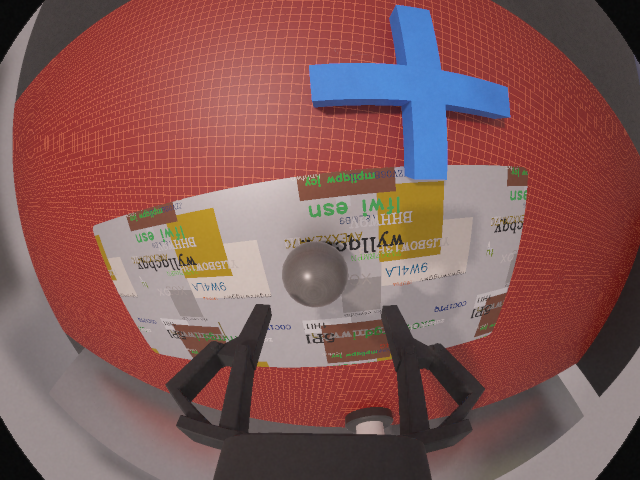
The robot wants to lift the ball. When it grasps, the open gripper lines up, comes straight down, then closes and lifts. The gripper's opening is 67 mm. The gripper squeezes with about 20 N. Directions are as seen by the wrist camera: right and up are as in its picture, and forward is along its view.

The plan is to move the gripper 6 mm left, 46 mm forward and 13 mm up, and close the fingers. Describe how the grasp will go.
It's held firmly, and lifts cleanly.

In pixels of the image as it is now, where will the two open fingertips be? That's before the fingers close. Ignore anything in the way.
(275, 278) and (359, 279)
